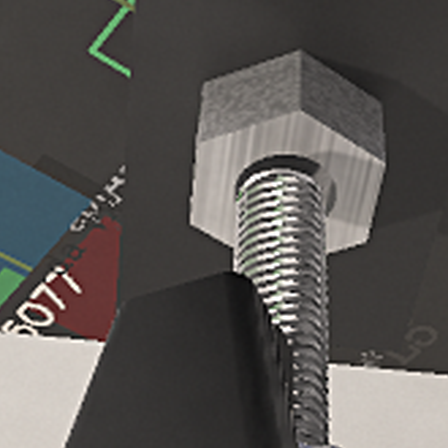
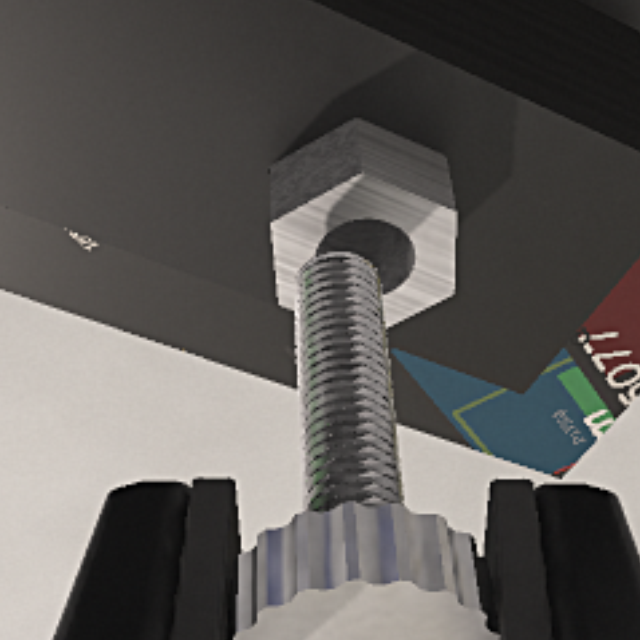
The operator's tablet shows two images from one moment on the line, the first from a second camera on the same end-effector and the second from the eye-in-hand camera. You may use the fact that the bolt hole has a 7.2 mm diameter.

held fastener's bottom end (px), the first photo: (280, 199)
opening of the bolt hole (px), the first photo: (285, 194)
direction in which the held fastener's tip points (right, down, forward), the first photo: [0.02, -0.72, 0.69]
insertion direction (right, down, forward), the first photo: [0.02, -0.72, 0.69]
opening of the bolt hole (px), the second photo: (365, 259)
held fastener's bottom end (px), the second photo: (337, 282)
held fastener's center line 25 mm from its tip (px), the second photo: (357, 573)
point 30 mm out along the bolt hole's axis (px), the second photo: (398, 605)
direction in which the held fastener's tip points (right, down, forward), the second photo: [-0.06, -0.70, 0.72]
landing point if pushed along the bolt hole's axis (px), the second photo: (335, 255)
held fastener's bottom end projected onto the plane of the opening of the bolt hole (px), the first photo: (281, 170)
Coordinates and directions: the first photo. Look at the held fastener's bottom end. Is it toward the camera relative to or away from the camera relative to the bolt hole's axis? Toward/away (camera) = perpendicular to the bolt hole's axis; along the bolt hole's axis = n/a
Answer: toward
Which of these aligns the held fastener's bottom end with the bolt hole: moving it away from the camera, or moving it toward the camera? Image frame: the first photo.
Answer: away
